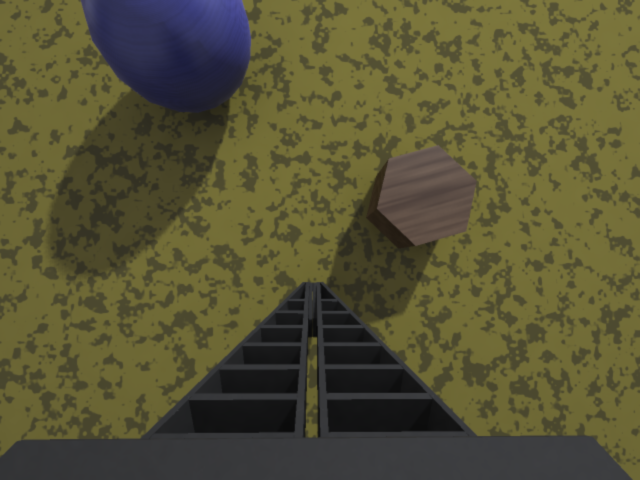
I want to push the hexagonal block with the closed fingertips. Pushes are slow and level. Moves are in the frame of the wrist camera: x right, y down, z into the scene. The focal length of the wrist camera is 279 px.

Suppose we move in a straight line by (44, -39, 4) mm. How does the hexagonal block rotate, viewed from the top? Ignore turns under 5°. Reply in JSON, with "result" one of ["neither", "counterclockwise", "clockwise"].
{"result": "neither"}
